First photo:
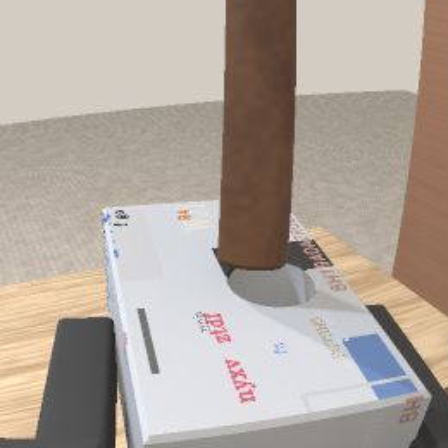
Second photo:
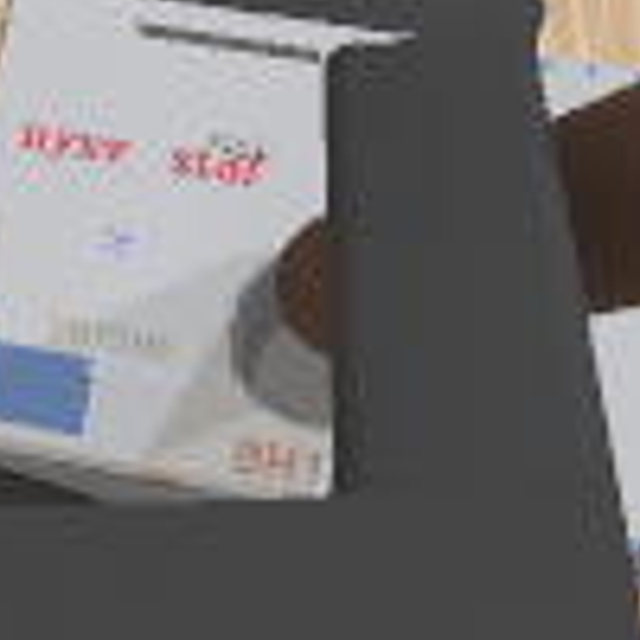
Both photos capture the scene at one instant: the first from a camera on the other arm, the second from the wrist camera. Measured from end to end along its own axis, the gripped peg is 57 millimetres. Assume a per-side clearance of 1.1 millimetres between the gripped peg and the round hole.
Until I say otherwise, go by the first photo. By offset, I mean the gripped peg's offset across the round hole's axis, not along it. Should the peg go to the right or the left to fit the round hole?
It should go to the right.
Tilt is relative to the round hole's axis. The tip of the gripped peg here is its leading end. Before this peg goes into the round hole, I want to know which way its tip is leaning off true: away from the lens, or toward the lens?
Toward the lens
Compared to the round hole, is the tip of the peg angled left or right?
Right.
